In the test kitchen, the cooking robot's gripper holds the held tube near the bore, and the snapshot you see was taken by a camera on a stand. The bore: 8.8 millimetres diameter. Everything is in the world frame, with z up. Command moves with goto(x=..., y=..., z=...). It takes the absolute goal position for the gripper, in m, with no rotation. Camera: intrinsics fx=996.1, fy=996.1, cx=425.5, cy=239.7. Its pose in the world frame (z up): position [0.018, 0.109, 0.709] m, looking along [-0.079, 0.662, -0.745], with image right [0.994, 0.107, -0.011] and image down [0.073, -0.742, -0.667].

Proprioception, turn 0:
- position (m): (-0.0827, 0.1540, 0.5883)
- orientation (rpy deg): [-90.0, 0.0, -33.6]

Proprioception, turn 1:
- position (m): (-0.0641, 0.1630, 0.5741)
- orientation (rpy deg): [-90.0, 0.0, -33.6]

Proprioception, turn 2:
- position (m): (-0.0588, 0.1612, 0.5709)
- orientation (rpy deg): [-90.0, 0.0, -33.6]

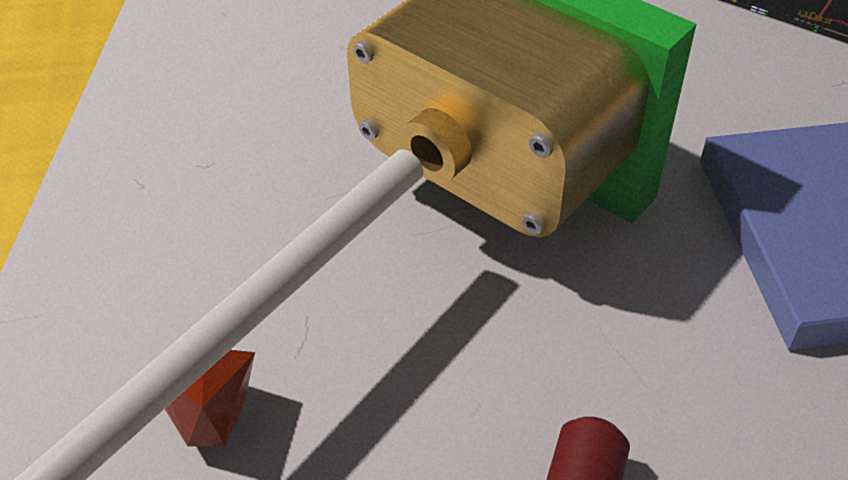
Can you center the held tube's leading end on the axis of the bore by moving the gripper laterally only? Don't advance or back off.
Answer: goto(x=-0.0588, y=0.1612, z=0.5699)
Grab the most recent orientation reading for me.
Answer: [-90.0, 0.0, -33.6]
